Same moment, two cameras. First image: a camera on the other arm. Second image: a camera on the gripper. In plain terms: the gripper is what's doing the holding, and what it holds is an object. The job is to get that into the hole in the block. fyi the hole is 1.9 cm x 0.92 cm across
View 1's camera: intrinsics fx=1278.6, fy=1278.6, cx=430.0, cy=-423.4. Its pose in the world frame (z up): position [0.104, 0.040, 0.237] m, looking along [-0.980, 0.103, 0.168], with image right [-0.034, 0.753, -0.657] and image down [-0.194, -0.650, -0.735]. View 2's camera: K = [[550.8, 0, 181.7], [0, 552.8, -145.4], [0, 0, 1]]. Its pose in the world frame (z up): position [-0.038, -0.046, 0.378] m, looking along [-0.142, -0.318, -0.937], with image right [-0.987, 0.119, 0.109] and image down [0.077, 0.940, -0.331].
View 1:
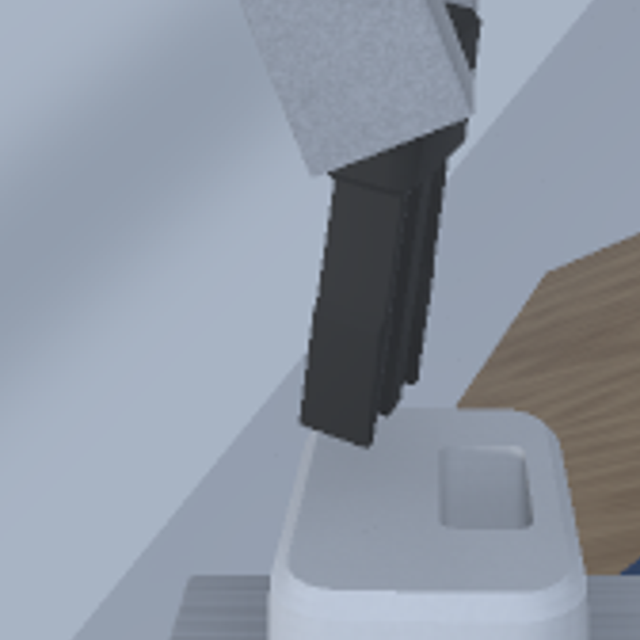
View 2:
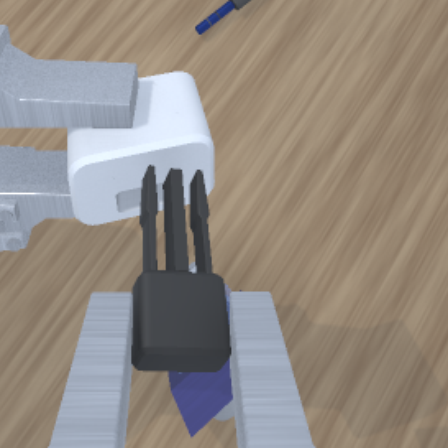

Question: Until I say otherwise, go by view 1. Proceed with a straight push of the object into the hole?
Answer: Not yet. Tilt the object's back end 8° to the left and 8° further from the camera, pivoting on its tip. Turn it 17° anticlockwise, as seen from its back end. Move the object 13 mm to the right and 7 mm nearer to the camera. Then slide it straight in.
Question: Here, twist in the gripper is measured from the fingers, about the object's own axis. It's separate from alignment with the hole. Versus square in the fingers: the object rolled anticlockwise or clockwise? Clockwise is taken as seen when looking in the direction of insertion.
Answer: clockwise
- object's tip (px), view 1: (361, 400)
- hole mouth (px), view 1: (484, 484)
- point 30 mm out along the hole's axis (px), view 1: (482, 169)
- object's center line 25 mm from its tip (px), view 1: (394, 165)
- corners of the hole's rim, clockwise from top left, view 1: (440, 444), (523, 445), (535, 529), (438, 528)
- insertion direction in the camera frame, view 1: [0.00, 0.97, -0.24]
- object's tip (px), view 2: (172, 175)
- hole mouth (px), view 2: (148, 196)
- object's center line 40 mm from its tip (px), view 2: (181, 355)
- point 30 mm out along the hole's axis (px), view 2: (165, 307)
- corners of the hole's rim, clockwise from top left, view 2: (115, 192), (178, 179), (179, 200), (117, 213)
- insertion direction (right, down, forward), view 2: [-0.20, -0.37, 0.91]
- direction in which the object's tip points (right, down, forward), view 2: [-0.07, -0.51, 0.86]
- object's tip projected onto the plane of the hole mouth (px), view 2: (169, 160)
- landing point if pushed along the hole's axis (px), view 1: (360, 453)
